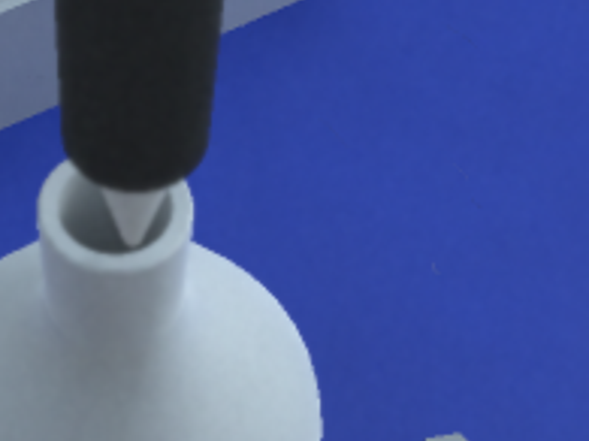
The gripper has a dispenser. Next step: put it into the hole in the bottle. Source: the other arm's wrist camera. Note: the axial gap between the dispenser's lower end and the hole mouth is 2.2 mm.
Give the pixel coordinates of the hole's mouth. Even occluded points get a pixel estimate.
(115, 206)

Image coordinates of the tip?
(132, 238)

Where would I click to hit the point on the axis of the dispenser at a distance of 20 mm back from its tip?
(135, 121)

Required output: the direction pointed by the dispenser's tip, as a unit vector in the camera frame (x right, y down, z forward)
[-0.01, 0.46, 0.89]

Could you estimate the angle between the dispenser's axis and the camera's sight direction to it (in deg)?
35

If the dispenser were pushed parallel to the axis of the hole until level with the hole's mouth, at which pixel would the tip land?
(132, 249)

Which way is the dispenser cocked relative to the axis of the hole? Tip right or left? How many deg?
0°

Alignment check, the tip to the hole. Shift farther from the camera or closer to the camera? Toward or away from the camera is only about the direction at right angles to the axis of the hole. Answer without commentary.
farther

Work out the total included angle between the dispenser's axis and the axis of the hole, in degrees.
0
